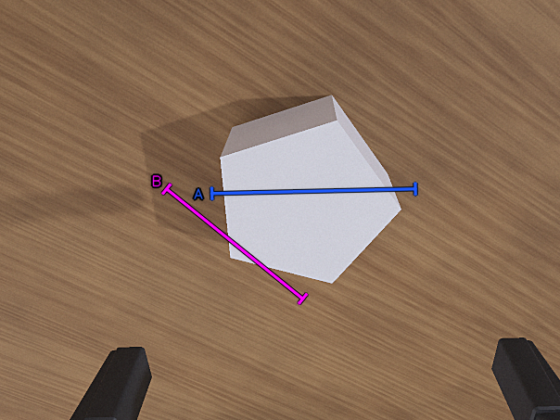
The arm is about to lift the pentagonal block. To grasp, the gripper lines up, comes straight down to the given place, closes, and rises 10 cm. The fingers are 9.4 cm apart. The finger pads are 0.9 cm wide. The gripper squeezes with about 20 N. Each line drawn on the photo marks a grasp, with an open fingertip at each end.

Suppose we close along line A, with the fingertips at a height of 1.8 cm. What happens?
It's held firmly, and lifts cleanly.
